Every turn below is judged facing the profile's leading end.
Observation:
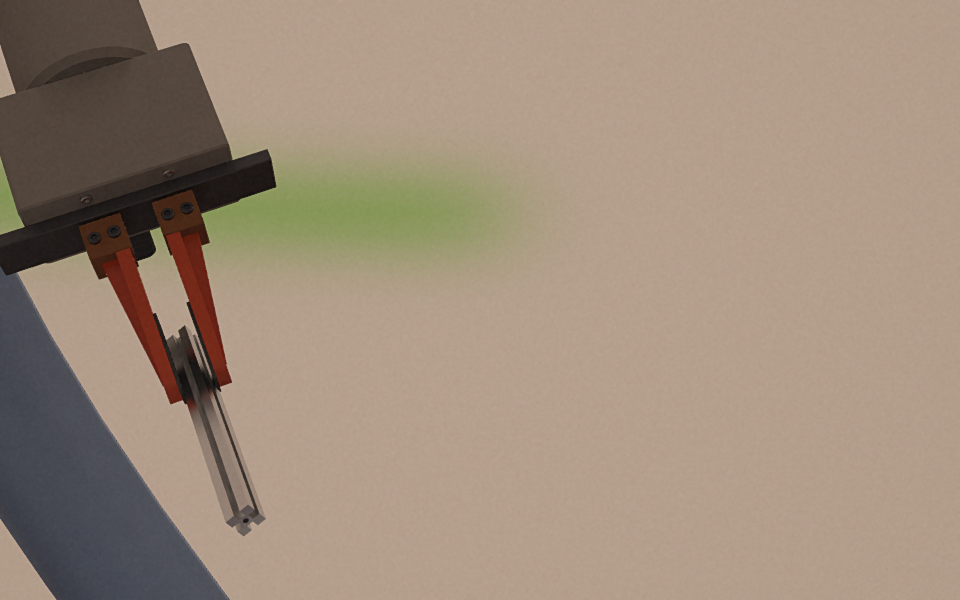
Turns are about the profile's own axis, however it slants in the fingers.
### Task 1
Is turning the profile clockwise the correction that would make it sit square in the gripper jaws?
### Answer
Yes
